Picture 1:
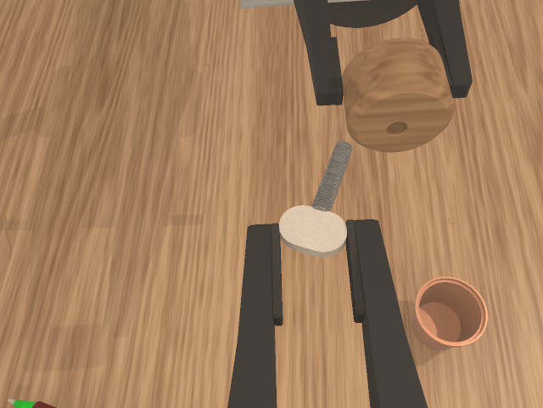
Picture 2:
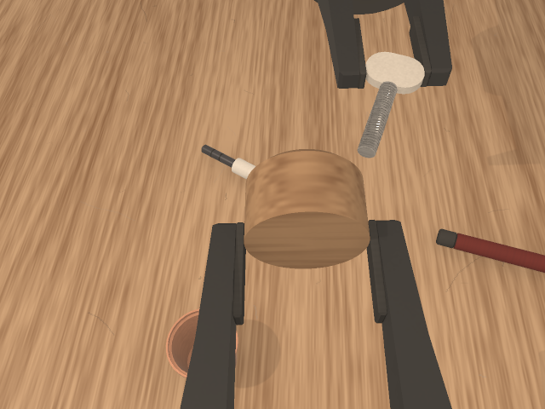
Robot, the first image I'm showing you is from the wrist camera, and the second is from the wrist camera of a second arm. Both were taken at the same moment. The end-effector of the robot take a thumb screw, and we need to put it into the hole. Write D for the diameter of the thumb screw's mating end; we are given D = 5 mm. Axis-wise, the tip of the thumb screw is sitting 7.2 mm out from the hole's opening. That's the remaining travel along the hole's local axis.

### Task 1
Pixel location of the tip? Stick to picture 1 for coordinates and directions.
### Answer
(344, 146)
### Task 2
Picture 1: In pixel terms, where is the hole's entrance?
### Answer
(397, 129)
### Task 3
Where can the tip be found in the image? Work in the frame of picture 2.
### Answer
(366, 152)
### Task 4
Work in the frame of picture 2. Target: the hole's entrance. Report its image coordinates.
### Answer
(306, 182)
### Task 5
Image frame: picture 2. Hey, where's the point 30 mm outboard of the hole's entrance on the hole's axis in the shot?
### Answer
(302, 95)
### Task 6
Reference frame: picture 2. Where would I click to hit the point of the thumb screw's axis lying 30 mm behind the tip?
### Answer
(395, 68)
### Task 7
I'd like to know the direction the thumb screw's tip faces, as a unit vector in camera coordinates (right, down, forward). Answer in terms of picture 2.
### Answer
[-0.35, 0.84, -0.42]
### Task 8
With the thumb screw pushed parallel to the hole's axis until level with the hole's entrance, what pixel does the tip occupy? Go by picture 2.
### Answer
(369, 175)
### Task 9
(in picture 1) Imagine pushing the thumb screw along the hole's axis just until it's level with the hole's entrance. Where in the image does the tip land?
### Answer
(341, 125)
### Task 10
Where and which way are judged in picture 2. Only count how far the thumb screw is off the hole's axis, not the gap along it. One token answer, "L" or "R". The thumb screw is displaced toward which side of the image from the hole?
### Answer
R
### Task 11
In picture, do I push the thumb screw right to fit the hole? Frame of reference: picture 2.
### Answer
No
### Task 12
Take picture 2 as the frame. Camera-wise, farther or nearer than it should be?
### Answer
Nearer
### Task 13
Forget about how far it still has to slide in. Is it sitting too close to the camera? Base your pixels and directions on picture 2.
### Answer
Yes
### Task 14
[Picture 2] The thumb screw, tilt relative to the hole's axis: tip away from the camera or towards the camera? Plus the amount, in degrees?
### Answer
Away, 1°
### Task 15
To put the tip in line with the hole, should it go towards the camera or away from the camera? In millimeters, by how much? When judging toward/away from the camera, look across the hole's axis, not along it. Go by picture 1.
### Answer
Away, 6 mm
